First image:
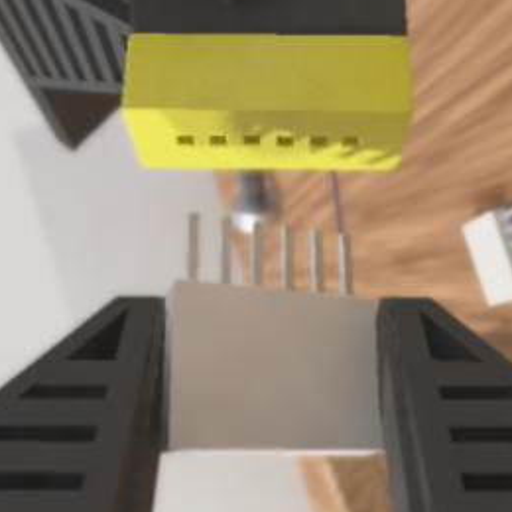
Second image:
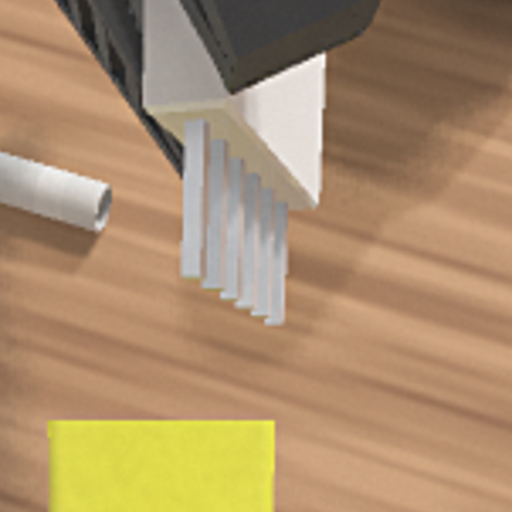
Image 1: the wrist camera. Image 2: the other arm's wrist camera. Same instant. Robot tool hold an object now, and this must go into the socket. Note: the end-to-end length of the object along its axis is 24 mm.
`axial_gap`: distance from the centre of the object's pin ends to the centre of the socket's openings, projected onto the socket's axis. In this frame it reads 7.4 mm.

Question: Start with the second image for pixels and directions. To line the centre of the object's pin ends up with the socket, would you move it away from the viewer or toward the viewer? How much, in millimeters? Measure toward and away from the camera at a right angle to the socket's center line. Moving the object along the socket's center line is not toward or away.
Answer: 1 mm toward
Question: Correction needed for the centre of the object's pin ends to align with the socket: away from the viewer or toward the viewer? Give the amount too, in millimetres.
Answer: 1 mm toward
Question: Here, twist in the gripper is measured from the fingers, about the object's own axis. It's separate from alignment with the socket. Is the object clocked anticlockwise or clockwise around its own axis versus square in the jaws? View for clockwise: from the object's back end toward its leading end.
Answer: clockwise
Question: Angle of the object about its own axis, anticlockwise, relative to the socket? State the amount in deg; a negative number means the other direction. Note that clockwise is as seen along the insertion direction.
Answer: -20
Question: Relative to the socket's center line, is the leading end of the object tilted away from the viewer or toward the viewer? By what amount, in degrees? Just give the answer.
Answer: 1 degree toward
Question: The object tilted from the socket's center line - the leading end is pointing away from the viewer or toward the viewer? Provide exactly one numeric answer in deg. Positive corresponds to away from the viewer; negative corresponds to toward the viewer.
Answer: -1
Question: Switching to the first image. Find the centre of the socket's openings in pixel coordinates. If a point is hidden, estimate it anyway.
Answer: (268, 141)
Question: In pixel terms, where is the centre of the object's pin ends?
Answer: (272, 225)
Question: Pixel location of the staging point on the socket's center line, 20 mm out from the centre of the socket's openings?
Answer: (267, 324)
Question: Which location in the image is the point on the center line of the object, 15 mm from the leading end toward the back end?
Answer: (274, 360)
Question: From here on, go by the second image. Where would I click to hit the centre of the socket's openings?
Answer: (161, 428)
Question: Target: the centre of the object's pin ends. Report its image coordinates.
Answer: (239, 304)
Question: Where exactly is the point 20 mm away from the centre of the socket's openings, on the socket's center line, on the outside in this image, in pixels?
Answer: (161, 81)
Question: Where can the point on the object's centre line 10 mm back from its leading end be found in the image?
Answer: (244, 130)
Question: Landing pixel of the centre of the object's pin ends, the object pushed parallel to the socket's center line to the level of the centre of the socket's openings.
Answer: (237, 428)
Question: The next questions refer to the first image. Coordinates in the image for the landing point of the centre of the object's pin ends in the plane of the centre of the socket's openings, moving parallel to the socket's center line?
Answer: (272, 164)
